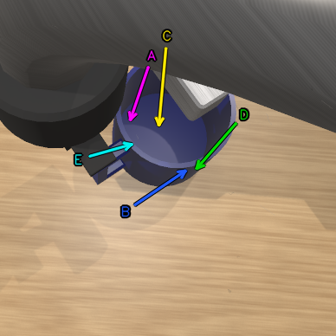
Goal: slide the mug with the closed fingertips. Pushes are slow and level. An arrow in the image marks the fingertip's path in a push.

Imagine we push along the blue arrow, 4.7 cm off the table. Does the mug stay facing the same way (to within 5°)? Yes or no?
No
